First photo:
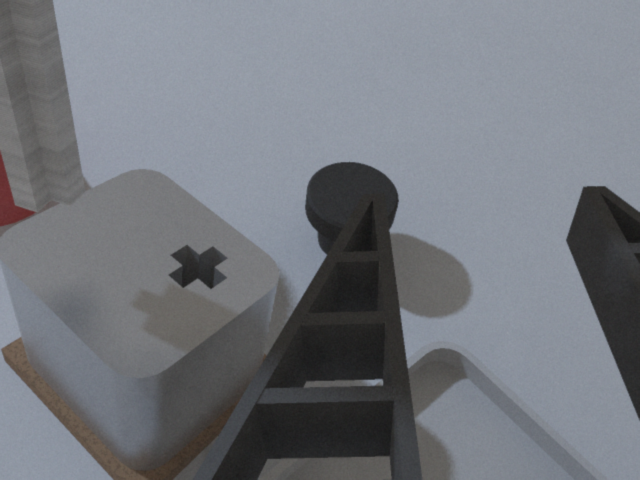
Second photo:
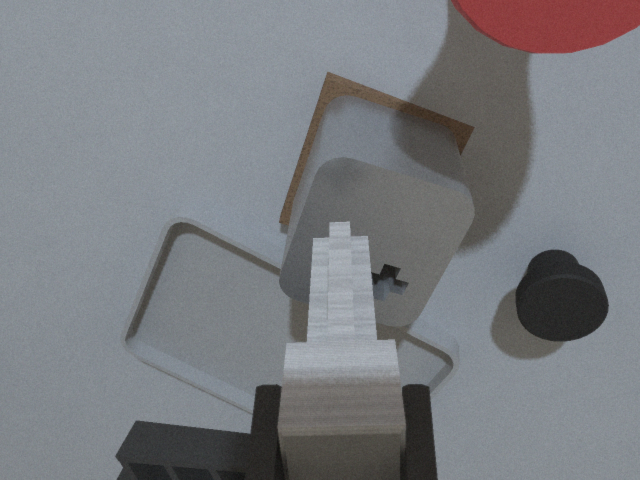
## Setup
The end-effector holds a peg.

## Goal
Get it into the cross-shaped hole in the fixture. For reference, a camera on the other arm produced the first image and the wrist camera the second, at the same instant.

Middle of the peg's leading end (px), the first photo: [48, 189]
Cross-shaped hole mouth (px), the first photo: [198, 266]
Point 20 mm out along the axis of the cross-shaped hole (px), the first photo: [201, 210]
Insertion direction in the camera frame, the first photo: [-0.17, 0.69, 0.70]
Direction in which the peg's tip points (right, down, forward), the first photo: [-0.11, 0.74, 0.66]
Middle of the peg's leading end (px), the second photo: [340, 245]
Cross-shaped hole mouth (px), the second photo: [384, 282]
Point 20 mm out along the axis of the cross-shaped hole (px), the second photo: [386, 323]
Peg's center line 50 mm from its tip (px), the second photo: [342, 370]
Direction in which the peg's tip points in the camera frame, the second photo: [0.02, -0.52, 0.86]
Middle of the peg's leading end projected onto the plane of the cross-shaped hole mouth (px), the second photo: [343, 204]
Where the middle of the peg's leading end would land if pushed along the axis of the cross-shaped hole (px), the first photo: [60, 255]
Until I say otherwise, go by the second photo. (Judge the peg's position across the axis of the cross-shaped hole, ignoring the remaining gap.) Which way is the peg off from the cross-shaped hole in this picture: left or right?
left
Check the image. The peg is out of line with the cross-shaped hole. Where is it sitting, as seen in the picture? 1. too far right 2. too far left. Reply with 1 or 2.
2
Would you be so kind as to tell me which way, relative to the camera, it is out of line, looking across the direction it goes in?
Toward the camera
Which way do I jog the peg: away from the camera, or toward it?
away
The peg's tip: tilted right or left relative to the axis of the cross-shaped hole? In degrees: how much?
Left, 2 deg
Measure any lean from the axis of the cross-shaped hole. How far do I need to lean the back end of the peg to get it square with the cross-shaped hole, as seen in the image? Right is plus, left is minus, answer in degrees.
-2°
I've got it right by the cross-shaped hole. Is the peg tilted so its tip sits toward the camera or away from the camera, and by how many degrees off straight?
Tip away from the camera, 4°
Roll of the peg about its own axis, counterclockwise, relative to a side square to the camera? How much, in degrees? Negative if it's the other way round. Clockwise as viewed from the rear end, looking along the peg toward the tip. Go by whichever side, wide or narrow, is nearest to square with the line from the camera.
+2
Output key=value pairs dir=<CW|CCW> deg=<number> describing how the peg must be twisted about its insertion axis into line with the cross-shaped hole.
dir=CW deg=21
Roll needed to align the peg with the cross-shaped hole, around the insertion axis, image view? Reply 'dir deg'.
cw 21
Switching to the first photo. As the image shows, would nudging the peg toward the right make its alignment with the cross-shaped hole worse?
No
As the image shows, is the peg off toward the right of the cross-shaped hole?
No
